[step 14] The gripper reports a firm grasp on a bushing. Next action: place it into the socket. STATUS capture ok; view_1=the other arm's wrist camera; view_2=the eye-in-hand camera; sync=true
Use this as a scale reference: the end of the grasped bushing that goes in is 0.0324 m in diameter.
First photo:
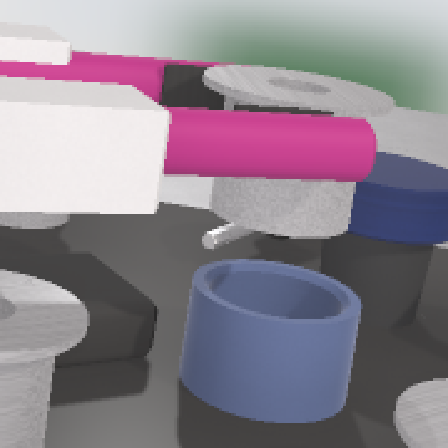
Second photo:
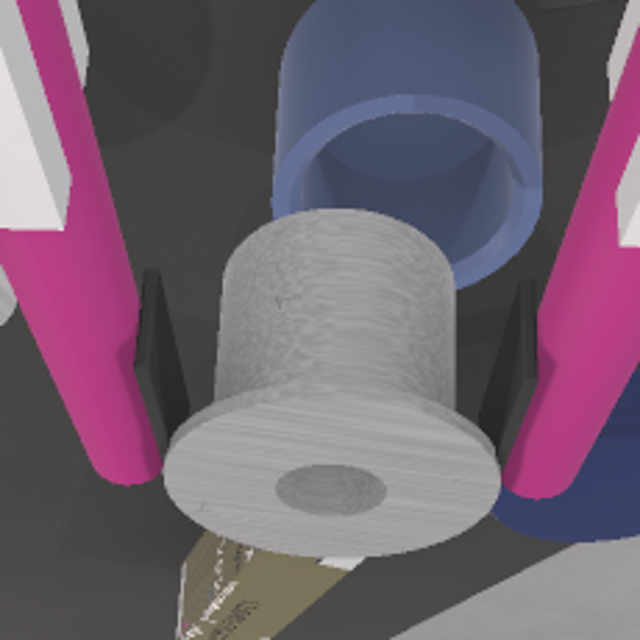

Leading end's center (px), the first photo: (278, 214)
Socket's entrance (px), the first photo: (276, 289)
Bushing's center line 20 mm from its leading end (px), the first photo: (291, 130)
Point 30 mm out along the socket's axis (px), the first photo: (295, 170)
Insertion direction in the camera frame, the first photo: [-0.14, 0.98, 0.12]
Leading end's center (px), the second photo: (338, 295)
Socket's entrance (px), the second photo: (405, 210)
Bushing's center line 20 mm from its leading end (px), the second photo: (333, 420)
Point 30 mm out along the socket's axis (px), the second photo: (403, 378)
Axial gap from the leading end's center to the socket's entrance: 22.2 mm
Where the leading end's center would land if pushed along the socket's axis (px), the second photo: (342, 168)
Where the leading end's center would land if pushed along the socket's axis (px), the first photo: (264, 305)
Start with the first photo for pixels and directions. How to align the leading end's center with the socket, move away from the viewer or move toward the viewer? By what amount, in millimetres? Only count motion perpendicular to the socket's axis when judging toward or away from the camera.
12.5 mm away
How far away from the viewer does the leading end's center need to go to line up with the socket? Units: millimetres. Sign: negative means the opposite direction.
12.5
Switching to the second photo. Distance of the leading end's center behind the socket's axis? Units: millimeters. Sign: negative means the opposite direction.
-8.4
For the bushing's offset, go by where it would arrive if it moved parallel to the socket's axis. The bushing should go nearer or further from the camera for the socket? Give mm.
Further, 8.4 mm.
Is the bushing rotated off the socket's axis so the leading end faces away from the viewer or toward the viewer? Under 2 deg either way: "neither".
neither
